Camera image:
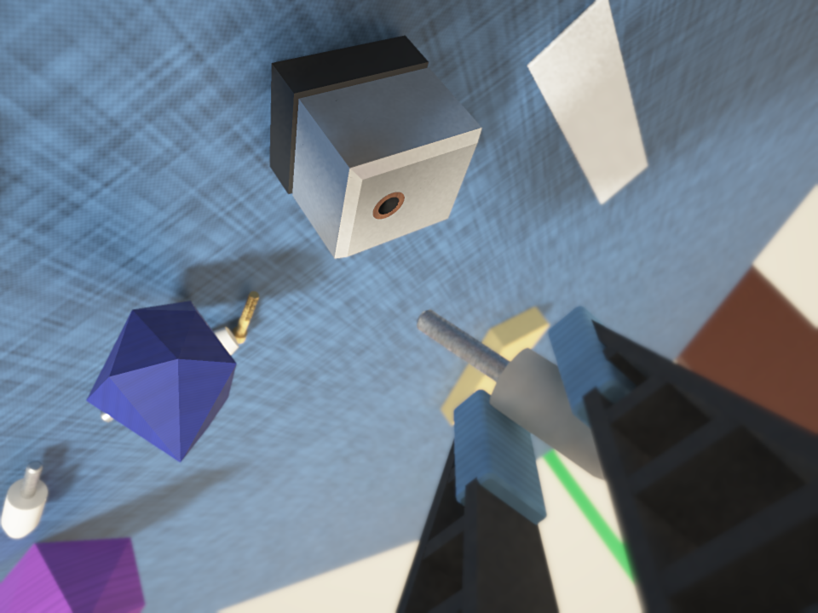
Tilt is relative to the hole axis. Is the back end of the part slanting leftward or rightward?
It slants rightward.

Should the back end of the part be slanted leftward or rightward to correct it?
It should be slanted leftward.

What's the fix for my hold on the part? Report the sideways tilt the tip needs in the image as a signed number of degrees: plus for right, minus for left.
19°

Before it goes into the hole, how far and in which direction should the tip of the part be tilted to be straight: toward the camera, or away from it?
5° toward the camera

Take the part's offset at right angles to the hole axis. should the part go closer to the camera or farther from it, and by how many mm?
farther from the camera, 8 mm

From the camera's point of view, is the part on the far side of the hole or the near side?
The near side

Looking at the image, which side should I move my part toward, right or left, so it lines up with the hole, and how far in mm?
Right, 7 mm
